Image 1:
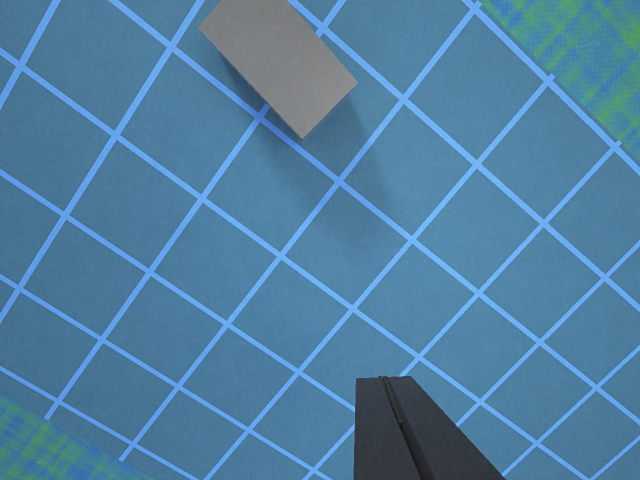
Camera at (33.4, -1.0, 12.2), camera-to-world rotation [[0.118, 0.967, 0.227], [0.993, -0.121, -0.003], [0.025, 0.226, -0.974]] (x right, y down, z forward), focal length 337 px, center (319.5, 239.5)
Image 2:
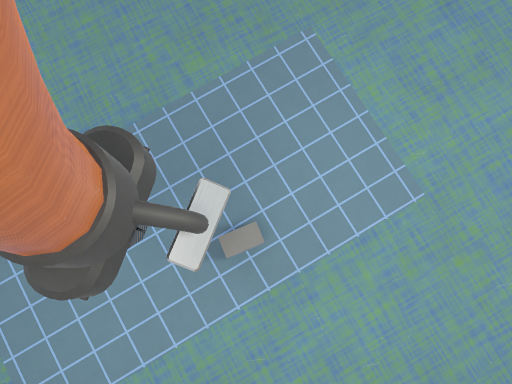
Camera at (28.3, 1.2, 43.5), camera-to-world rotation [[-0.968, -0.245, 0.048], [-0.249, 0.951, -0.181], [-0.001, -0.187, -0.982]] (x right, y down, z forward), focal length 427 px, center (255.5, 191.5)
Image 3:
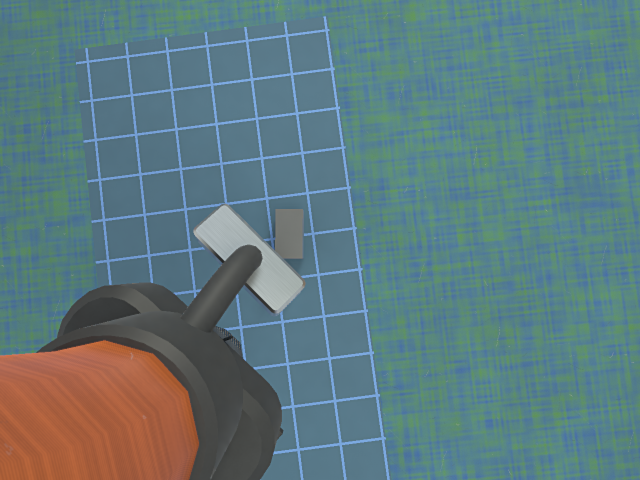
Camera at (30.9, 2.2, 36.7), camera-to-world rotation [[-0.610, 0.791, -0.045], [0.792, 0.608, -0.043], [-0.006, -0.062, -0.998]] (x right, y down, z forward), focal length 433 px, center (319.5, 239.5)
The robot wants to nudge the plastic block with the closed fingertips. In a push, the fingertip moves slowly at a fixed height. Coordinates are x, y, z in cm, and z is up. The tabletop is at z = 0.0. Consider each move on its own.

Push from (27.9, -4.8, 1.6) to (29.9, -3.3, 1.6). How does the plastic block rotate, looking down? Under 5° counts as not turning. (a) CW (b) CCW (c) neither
b

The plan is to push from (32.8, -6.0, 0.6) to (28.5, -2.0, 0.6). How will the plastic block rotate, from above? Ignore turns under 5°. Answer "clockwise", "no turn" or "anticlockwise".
clockwise

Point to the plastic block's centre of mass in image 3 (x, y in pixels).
(289, 234)

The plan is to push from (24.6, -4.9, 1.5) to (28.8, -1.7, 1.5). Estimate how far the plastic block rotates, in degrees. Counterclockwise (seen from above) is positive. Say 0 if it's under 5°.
-18

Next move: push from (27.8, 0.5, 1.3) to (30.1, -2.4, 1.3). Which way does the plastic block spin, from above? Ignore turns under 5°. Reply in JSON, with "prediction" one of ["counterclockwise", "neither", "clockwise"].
{"prediction": "counterclockwise"}

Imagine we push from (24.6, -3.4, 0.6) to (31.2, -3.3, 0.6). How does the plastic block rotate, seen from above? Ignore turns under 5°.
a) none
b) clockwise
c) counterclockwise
c

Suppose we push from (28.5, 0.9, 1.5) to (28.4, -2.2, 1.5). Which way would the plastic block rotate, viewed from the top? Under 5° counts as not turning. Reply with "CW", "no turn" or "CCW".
CCW

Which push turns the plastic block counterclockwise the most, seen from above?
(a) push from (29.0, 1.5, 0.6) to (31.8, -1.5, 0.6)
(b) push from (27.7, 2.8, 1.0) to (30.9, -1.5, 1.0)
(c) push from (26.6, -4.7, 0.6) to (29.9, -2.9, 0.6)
(c)

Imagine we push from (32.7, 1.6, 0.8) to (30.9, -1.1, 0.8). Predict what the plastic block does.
It slides along with almost no turn.

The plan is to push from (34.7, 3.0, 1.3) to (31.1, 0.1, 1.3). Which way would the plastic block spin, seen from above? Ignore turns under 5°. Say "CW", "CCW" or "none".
CCW
